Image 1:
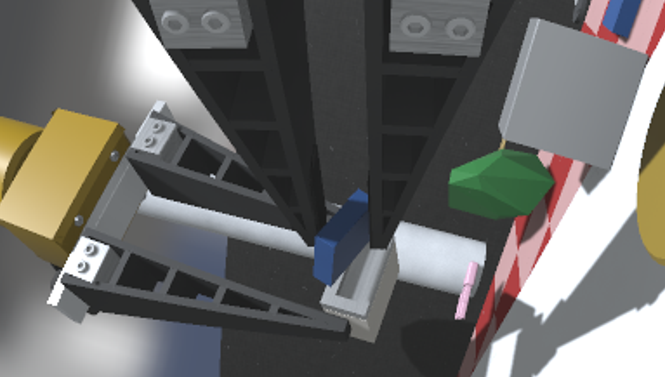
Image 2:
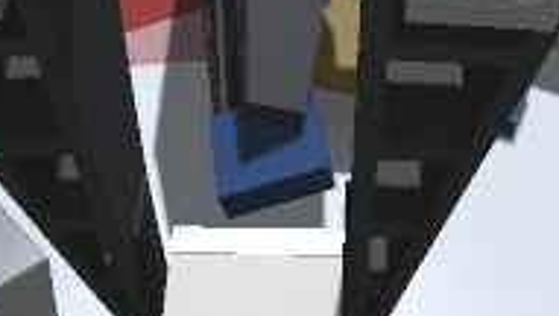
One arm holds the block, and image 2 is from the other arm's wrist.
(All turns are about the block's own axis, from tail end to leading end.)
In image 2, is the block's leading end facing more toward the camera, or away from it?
Toward
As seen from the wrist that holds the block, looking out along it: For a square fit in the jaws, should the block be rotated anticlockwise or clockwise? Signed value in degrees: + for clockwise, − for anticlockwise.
-30
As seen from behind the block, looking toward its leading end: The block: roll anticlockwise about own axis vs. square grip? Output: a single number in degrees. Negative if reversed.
-30
